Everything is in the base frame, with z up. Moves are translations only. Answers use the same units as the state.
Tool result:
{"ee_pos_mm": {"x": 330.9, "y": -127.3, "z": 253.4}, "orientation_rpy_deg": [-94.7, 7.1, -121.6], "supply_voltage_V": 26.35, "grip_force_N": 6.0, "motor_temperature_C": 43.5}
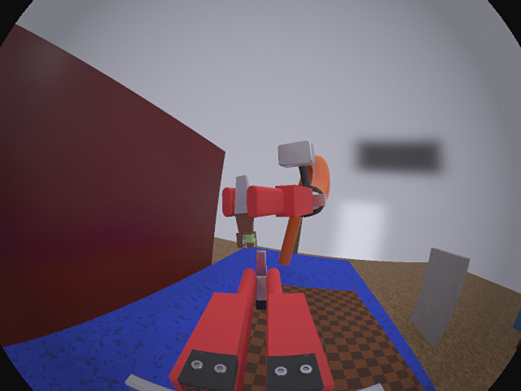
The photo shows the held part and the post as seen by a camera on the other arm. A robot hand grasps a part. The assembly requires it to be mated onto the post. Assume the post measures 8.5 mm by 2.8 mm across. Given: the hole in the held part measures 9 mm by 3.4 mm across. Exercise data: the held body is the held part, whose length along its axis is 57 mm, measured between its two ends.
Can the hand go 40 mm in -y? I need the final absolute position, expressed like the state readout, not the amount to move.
{"x": 330.9, "y": -167.3, "z": 253.4}
